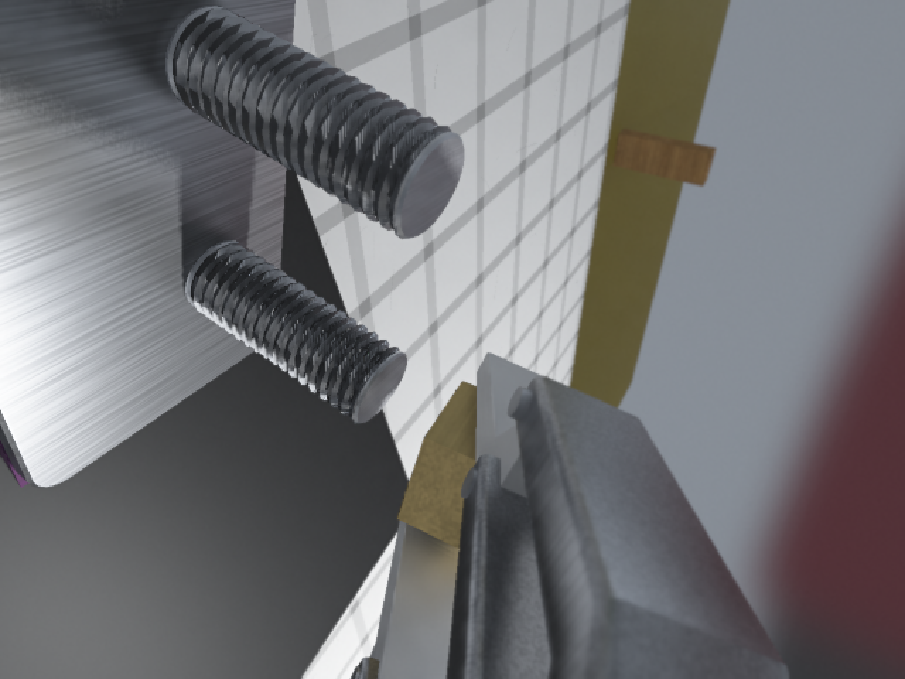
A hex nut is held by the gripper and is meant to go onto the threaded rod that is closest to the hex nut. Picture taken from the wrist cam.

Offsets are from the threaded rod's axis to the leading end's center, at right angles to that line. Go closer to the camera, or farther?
Closer.
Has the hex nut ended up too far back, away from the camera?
Yes
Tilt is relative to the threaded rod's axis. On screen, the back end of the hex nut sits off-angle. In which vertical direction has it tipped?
Up
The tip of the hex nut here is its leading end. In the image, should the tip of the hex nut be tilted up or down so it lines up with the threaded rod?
up
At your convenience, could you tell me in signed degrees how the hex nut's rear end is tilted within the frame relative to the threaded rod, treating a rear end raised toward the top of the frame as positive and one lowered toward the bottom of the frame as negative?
+10°
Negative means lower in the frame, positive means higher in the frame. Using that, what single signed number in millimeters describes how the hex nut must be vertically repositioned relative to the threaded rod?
+5.2 mm
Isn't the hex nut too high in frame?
No
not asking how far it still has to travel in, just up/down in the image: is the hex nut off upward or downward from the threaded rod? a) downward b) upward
a
